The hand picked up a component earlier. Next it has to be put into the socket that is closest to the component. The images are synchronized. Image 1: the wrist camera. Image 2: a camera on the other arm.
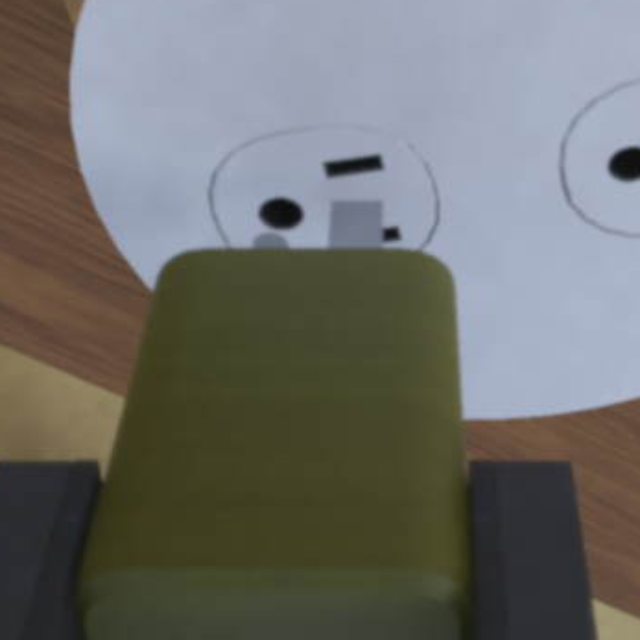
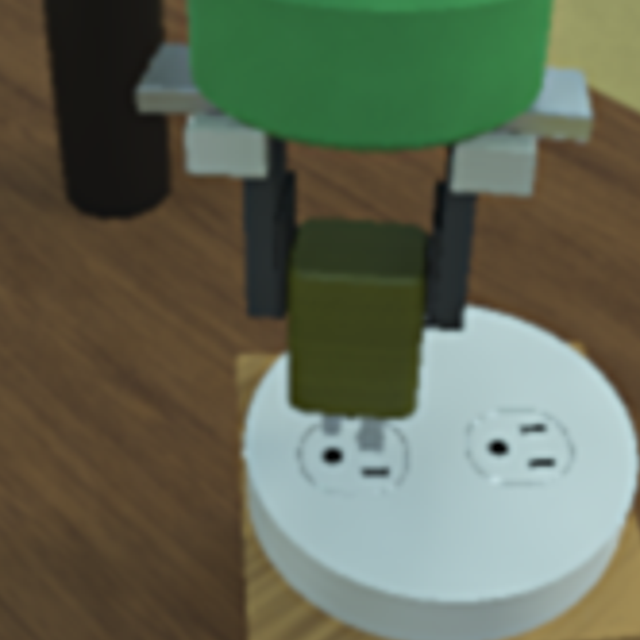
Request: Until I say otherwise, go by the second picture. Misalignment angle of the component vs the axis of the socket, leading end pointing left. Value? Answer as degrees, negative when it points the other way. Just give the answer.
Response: -1

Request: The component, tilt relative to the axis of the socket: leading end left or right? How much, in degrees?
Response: 1 degree right

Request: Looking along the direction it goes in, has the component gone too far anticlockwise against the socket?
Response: No

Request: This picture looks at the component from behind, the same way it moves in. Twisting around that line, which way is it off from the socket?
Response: Clockwise.

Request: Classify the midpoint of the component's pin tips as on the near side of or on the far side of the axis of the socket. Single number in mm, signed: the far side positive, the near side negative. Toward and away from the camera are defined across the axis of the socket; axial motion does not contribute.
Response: 1

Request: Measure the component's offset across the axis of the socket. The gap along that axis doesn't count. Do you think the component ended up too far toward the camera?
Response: No

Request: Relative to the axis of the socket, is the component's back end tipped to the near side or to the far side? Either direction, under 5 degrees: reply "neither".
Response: far side

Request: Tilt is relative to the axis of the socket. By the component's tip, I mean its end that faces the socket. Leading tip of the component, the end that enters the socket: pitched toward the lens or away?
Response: Toward the lens
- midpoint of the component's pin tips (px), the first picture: x=317, y=245
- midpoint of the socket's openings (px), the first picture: x=324, y=208
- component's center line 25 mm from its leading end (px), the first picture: x=304, y=388
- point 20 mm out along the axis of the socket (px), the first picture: x=319, y=322
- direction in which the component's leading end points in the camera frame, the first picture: [0.00, -0.58, 0.81]
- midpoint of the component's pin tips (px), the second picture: x=353, y=433
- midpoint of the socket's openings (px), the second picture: x=354, y=454
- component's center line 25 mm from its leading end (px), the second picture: x=355, y=359
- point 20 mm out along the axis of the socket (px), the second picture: x=356, y=404
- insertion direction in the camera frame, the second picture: [-0.06, 0.69, 0.72]
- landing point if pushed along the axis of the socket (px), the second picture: x=352, y=452
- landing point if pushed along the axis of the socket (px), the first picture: x=319, y=202

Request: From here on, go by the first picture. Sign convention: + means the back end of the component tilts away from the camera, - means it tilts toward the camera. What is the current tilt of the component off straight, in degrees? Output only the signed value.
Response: -6

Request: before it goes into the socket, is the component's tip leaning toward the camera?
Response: no
